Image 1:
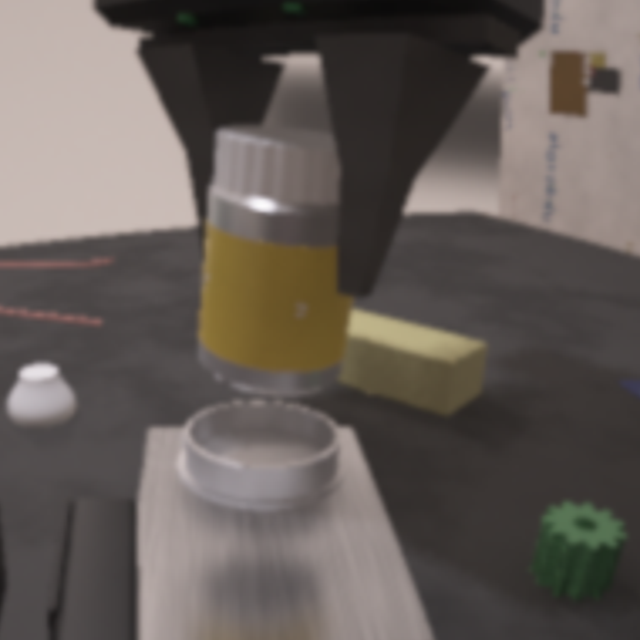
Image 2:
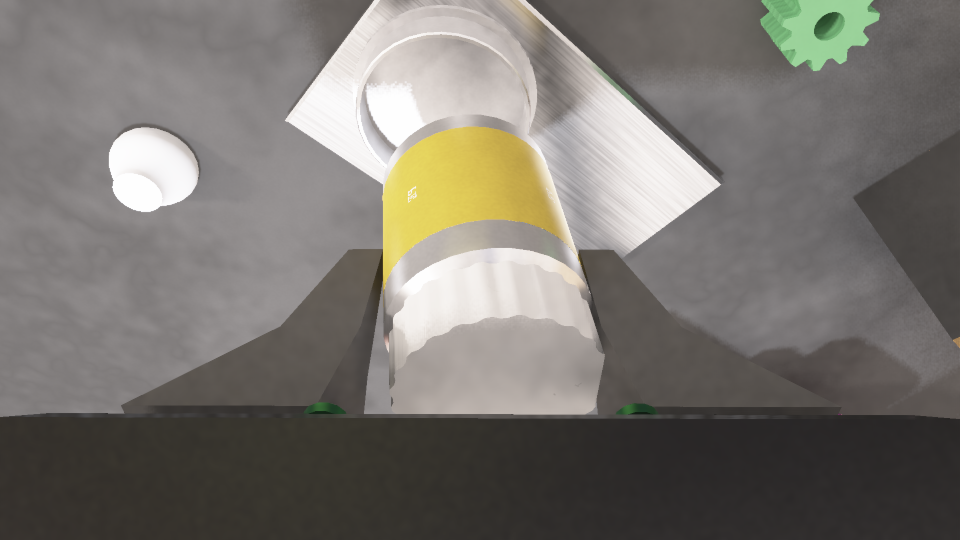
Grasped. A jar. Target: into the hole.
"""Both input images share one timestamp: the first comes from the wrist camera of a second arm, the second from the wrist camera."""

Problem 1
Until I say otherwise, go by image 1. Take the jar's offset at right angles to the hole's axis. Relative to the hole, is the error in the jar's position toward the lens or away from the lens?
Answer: Toward the lens
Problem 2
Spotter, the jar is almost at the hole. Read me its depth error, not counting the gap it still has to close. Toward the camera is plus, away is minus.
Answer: +7.2 mm
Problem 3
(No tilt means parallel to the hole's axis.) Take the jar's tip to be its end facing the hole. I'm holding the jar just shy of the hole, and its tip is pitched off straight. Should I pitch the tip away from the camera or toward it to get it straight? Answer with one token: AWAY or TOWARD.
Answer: TOWARD
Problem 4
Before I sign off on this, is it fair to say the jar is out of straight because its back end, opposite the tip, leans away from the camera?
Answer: No
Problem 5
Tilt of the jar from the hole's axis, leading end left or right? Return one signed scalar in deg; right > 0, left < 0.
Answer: -5
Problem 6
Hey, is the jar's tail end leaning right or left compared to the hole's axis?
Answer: Right
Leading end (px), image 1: (269, 365)
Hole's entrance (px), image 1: (262, 431)
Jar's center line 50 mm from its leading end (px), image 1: (290, 174)
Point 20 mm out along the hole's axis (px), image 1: (264, 363)
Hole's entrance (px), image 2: (443, 118)
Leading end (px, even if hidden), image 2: (465, 183)
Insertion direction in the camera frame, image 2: [0.00, -0.67, 0.74]
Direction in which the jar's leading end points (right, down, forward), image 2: [-0.11, -0.67, 0.74]
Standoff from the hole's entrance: 22.0 mm
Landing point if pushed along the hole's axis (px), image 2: (467, 133)
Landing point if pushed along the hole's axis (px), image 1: (267, 442)
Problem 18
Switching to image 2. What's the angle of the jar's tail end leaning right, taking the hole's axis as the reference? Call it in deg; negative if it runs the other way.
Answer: 7
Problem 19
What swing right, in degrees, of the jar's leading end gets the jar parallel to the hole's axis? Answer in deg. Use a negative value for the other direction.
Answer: 7
